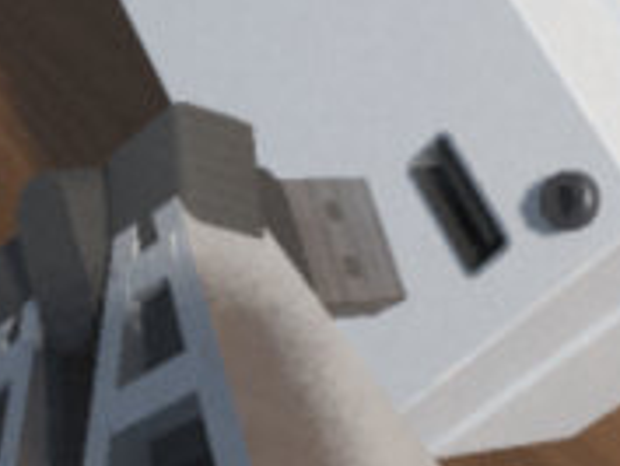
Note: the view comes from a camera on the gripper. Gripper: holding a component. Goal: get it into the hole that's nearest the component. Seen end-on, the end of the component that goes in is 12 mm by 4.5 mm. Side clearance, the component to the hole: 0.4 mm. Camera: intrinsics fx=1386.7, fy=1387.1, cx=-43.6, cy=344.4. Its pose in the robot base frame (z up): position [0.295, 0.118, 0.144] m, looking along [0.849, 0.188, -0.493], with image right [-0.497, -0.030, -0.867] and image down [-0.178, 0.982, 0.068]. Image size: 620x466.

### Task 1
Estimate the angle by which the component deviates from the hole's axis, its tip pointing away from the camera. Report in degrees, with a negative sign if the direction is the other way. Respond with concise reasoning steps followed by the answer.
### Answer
If it were straight, the component would be seen about 44° from end-on
It's seen about 44° from end-on
Its tail end leans 44 - 44 = 0°
So: 0
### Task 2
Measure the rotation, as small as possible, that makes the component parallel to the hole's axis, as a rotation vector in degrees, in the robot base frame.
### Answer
[0, 0, 0]
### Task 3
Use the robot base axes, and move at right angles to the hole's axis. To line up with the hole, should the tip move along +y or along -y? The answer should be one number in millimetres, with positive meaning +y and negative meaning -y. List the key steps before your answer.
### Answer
Move down in the image ≈ -3.6 mm, along [-0.13, 0.99, 0.00]
Move farther from the camera ≈ 0.6 mm, along [0.99, 0.13, 0.00]
y: -3.6 × 0.99 + 0.6 × 0.13 = -3.5 mm
So: -3.5
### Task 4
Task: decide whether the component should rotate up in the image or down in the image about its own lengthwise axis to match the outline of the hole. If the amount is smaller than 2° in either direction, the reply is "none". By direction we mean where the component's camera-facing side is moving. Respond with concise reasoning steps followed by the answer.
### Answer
Across its tip, its midline runs from (351, 186) to (392, 308)
Matched to the hole, that would run from (343, 193) to (401, 301)
So it's rolled about 11° down in the image
So: Up
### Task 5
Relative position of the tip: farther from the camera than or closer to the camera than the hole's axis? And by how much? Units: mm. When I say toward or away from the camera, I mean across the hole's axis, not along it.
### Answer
0.6 mm closer
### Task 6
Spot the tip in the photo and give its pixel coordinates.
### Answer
(371, 246)
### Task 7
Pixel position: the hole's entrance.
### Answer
(457, 204)
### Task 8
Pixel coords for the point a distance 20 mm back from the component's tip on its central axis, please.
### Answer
(199, 254)
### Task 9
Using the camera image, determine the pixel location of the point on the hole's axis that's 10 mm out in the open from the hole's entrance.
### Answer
(381, 206)
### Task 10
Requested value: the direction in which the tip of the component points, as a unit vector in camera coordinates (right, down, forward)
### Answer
[0.87, -0.07, 0.49]
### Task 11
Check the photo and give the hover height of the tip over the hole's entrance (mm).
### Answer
11.9
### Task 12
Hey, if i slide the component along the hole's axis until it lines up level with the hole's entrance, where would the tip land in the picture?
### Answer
(462, 242)
